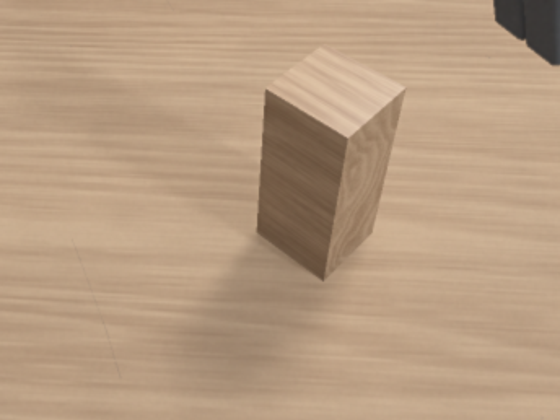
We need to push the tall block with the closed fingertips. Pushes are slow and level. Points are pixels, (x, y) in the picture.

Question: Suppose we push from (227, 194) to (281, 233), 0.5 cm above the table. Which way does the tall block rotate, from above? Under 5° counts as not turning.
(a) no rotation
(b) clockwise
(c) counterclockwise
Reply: c
